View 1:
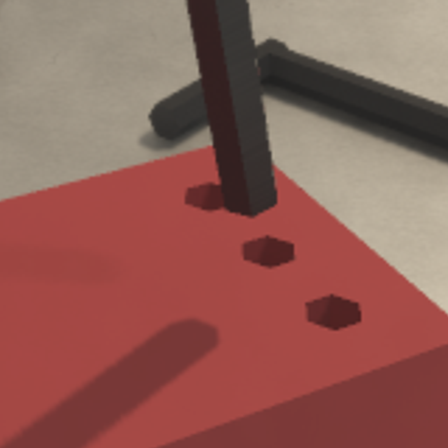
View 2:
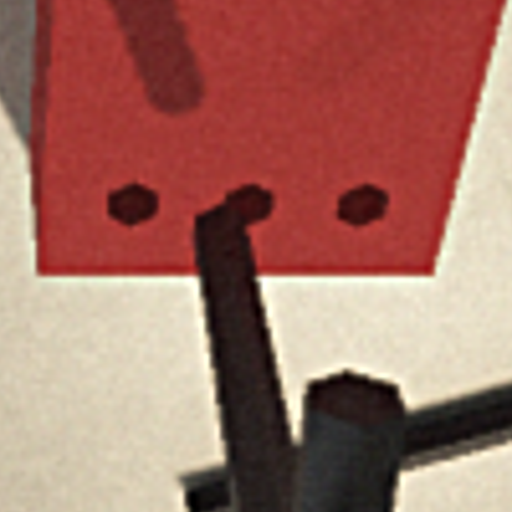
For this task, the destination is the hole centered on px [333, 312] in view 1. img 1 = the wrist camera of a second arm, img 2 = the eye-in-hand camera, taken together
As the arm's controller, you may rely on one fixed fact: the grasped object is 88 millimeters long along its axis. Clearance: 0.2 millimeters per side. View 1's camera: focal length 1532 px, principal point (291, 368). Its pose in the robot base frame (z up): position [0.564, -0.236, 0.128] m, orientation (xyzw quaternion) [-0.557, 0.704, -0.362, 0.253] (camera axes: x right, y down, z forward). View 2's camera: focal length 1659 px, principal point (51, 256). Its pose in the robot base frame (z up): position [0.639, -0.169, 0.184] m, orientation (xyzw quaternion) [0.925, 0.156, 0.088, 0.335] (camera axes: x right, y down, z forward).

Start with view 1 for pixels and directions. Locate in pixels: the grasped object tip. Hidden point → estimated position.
(251, 200)
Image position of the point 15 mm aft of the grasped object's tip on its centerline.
(233, 94)
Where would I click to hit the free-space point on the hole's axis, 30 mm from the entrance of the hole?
(352, 78)
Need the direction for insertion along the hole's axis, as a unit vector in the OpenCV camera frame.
[-0.05, 0.79, 0.61]
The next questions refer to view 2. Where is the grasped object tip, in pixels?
(218, 228)
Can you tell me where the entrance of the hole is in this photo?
(132, 204)
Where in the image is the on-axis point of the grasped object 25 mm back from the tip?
(238, 335)
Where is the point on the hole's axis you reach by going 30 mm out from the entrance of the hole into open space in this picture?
(158, 375)
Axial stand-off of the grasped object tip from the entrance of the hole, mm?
12.6 mm
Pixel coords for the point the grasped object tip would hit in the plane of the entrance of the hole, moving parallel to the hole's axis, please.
(204, 162)
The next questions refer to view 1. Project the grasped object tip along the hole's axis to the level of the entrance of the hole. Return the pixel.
(247, 292)
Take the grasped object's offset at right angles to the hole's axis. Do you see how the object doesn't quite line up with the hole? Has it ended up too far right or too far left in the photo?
It's ended up too far left.
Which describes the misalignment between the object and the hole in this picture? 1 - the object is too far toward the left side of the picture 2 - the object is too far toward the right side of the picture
1
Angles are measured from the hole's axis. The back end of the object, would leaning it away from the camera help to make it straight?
Yes
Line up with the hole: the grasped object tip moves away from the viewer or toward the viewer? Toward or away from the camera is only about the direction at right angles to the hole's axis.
toward
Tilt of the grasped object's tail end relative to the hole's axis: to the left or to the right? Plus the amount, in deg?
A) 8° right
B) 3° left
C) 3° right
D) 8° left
D
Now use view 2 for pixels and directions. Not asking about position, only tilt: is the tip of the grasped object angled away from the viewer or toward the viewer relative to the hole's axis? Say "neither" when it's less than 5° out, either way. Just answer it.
away
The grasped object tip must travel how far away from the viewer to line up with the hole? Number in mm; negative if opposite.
4.6
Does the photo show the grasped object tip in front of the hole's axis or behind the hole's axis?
in front
